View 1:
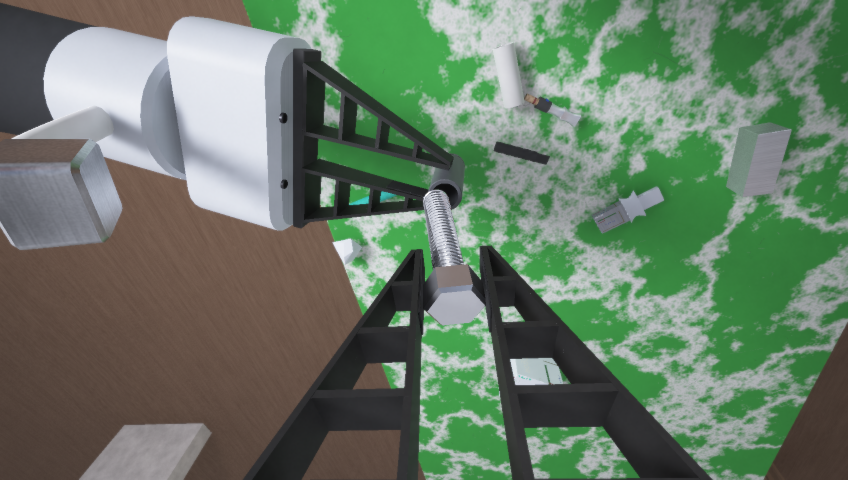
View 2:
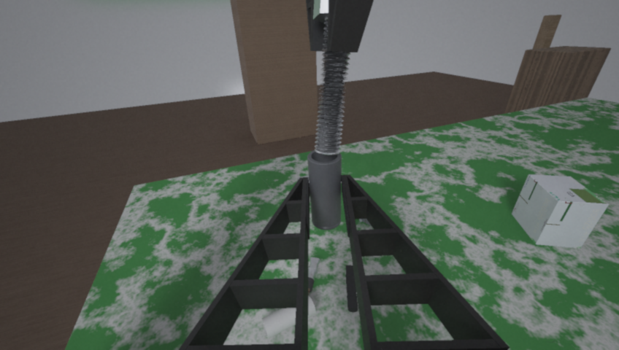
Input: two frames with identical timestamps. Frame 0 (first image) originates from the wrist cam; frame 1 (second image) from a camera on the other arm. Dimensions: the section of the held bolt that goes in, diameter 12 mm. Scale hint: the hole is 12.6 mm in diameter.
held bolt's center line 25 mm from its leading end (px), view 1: (442, 233)
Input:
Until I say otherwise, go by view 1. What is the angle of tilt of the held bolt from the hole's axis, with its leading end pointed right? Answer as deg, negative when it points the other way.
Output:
-13
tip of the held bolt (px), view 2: (327, 151)
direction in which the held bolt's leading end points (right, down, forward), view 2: [-0.07, 0.95, 0.31]
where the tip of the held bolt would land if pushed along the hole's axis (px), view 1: (436, 196)
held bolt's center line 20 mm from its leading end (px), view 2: (331, 106)
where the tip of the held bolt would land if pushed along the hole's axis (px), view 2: (327, 159)
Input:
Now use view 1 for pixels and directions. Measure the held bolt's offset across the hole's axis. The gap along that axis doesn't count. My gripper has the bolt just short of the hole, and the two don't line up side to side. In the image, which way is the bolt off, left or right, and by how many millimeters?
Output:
Left, 3.7 mm
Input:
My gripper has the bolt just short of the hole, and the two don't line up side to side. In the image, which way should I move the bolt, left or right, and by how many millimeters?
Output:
Right, 3.7 mm
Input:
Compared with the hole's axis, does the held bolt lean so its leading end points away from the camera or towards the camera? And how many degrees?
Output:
7° towards
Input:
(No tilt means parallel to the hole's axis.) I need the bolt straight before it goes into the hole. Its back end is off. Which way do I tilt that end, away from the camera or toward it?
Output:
Toward the camera.
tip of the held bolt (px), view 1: (435, 199)
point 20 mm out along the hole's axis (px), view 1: (441, 214)
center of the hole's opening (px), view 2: (324, 155)
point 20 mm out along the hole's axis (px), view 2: (323, 114)
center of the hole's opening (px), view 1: (444, 195)
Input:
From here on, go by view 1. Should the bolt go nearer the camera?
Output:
Yes
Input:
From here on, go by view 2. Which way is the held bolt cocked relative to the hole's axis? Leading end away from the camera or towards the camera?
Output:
towards
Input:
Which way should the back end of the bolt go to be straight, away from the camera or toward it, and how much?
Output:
Toward the camera, 14 degrees.
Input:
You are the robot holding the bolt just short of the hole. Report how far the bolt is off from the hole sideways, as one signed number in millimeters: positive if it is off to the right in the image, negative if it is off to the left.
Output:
+1.3 mm
